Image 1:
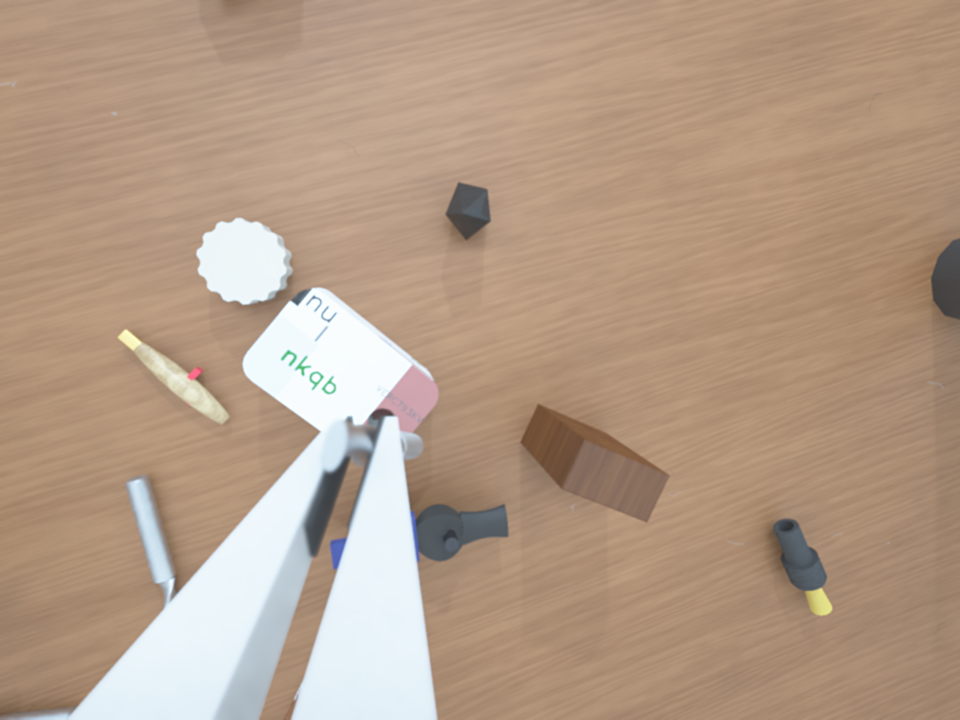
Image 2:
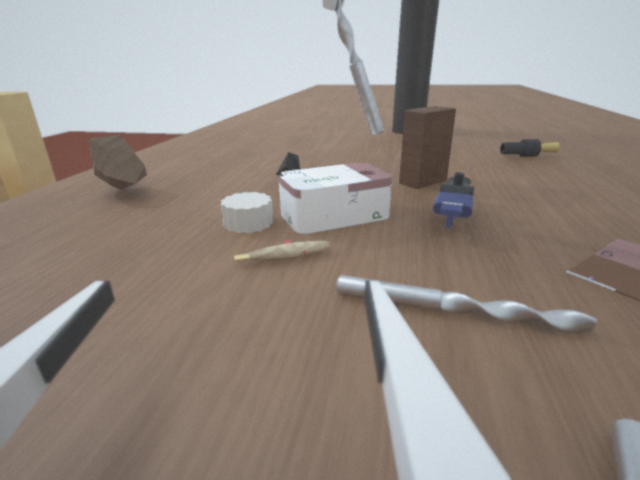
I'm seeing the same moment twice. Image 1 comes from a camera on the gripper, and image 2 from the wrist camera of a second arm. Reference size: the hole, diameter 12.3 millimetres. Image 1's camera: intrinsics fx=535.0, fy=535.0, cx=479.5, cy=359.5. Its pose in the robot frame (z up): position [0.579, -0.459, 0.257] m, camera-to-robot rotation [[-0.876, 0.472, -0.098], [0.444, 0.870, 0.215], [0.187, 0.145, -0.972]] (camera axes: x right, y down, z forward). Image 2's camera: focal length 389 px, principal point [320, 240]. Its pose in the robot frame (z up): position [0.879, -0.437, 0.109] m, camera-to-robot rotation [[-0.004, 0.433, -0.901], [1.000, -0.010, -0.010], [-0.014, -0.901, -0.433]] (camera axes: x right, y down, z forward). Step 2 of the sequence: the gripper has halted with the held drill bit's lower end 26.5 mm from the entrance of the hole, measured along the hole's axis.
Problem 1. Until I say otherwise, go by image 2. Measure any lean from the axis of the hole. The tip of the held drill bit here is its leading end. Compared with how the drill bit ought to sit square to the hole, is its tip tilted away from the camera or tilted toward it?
Away from the camera
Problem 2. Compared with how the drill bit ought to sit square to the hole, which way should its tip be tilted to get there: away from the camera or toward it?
Toward it
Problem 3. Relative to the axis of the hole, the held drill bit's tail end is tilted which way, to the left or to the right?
Left
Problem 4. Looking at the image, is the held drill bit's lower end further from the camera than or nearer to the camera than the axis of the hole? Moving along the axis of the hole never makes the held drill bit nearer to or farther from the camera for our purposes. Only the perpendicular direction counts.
Further
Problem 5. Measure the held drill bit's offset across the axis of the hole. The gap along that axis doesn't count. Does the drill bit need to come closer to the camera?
Yes.
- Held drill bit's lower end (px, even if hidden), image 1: [411, 446]
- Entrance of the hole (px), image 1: [381, 422]
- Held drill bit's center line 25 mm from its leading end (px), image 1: [402, 445]
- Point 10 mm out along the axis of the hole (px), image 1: [382, 429]
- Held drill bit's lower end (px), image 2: [377, 132]
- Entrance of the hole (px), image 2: [367, 172]
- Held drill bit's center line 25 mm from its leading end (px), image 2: [366, 97]
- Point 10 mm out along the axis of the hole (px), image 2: [367, 158]
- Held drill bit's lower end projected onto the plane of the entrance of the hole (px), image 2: [376, 169]
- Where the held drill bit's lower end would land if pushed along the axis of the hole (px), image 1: [407, 427]
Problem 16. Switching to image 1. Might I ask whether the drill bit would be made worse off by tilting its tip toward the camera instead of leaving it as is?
No
